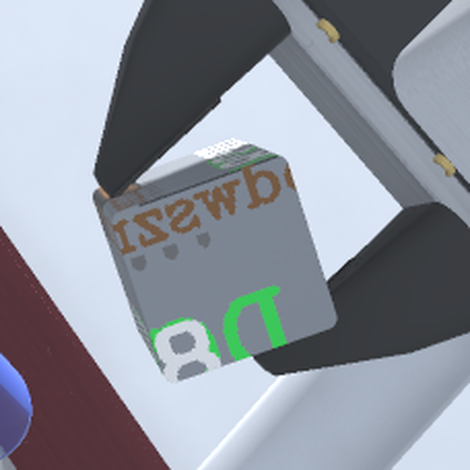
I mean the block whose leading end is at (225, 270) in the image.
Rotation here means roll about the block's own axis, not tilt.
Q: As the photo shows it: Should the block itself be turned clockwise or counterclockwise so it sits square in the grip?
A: Counterclockwise
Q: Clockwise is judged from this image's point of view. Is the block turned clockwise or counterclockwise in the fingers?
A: Clockwise
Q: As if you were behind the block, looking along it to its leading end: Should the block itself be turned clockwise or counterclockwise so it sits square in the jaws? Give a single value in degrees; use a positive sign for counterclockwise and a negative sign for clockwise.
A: -23
